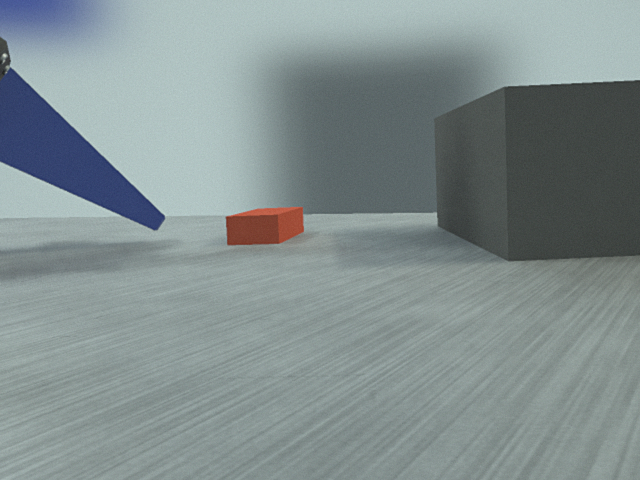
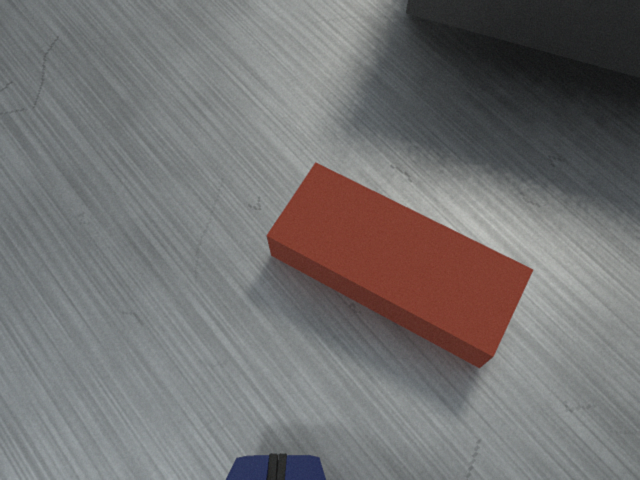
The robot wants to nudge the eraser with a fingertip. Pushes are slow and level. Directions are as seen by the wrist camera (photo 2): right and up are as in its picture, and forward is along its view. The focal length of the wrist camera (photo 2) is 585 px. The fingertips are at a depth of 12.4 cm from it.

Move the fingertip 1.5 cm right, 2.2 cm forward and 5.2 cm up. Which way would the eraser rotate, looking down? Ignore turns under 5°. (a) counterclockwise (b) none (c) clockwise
c
